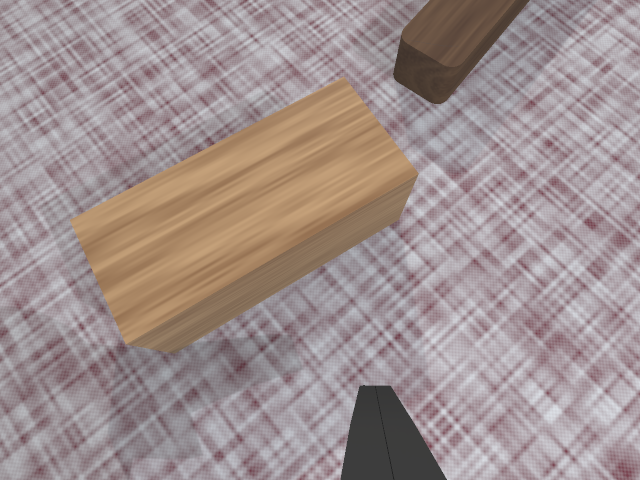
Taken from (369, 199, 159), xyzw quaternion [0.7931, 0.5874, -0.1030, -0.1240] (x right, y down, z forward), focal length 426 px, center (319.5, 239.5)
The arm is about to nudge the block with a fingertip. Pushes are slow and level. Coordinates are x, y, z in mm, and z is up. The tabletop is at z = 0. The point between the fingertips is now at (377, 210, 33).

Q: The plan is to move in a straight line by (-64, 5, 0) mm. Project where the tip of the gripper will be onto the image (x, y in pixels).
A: (324, 191)

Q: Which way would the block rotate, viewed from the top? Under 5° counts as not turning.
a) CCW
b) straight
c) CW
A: a

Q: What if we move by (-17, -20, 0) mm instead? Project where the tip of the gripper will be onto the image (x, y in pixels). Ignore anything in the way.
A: (287, 361)

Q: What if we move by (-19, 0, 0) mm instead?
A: (352, 331)

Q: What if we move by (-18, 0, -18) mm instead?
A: (351, 341)

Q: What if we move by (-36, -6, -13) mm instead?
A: (317, 291)

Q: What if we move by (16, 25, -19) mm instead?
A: (461, 425)
